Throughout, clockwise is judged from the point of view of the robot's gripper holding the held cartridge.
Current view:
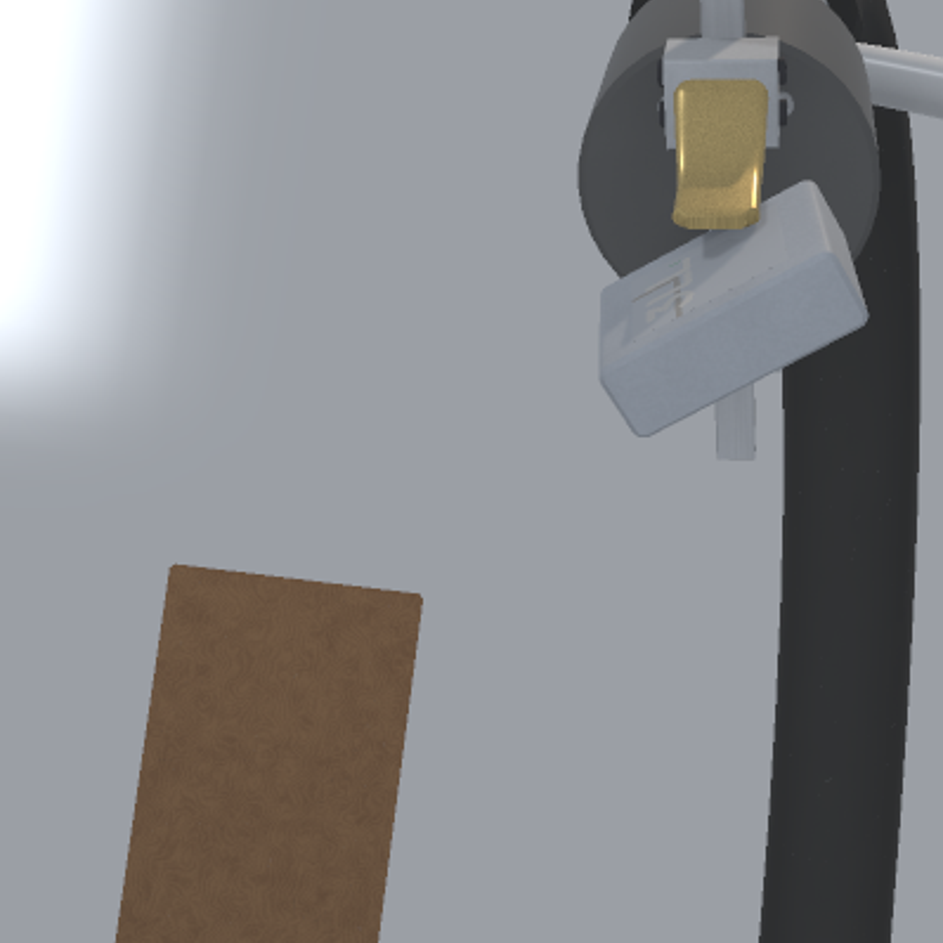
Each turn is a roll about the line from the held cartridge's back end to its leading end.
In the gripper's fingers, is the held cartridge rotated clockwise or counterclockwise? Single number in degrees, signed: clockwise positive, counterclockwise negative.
27
